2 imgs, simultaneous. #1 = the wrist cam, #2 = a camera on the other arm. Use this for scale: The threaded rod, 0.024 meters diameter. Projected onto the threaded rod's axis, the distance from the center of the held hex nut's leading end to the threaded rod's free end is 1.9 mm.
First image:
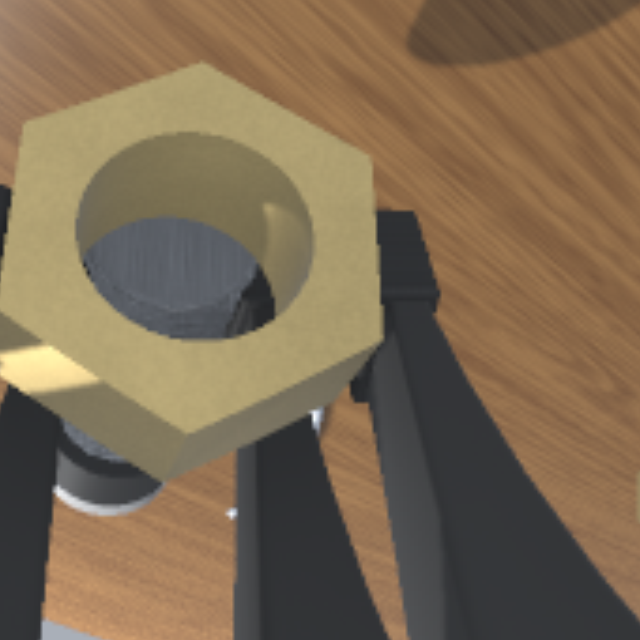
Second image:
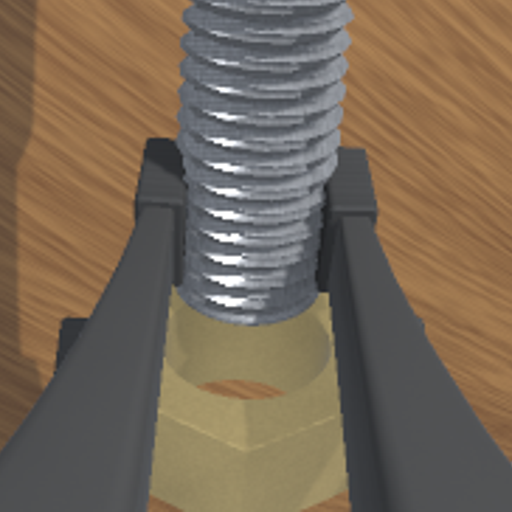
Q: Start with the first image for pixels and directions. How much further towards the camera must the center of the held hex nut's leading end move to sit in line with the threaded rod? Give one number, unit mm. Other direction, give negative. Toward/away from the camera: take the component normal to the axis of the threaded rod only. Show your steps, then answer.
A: The first image: leading end at (172, 307), threaded rod at (174, 222)
The second image: leading end at (246, 341), threaded rod at (246, 283)
Let g be the gap along the axis, d the offset away from the first image's camera, and s the offset to the right in the first image
s ≈ 2.8 mm
In the first image it looks -10.0 mm out along the axis: 0.45 g + 0.89 d - 0.02 s = -10.0
In the second image it looks 8.9 mm out along the axis: 0.8 g - 0.57 d + 0.16 s = 8.9
Solving: g = 1.9 mm, d = -12.1 mm
=> -12.1
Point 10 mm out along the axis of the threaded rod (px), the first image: (185, 186)
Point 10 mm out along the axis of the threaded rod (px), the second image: (243, 330)
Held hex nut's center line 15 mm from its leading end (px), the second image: (240, 408)
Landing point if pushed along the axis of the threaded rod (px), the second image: (246, 332)
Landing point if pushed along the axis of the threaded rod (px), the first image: (170, 312)
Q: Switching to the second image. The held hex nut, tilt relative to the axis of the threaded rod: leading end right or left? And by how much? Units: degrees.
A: 0 degrees
